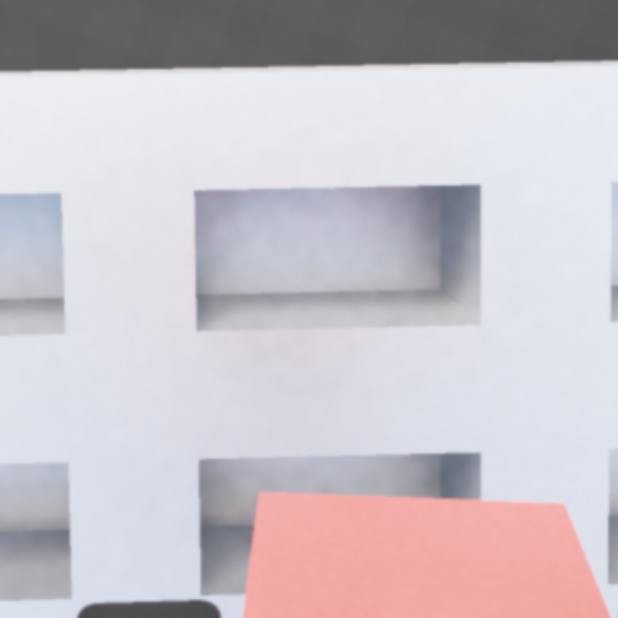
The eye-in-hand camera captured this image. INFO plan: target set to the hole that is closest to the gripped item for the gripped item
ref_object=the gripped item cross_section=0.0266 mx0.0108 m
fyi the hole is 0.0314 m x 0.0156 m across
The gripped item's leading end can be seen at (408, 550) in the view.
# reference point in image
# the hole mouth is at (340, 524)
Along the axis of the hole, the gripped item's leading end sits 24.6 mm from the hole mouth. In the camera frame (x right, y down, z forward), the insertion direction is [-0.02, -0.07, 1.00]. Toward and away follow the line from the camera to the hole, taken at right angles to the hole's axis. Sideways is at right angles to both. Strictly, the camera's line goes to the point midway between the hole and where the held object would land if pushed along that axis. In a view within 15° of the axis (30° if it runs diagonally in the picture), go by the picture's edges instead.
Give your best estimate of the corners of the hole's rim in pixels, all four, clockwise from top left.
(198, 458), (481, 451), (480, 588), (200, 595)
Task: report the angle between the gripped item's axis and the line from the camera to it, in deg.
29°
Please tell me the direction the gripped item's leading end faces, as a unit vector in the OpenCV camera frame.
[0.12, -0.16, 0.98]
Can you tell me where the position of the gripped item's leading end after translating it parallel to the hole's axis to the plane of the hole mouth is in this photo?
(361, 454)
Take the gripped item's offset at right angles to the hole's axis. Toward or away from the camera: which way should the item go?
Away from the camera
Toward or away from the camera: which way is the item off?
Toward the camera
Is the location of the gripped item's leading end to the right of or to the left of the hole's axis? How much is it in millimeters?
right, 5.2 mm
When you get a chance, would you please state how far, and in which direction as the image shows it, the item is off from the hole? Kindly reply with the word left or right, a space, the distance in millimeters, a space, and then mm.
right 5.2 mm
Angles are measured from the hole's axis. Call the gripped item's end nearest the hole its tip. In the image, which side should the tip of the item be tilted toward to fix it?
Left
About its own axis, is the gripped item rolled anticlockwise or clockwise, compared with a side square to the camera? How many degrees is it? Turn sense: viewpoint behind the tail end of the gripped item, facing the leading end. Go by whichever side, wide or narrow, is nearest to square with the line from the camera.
clockwise, 7°
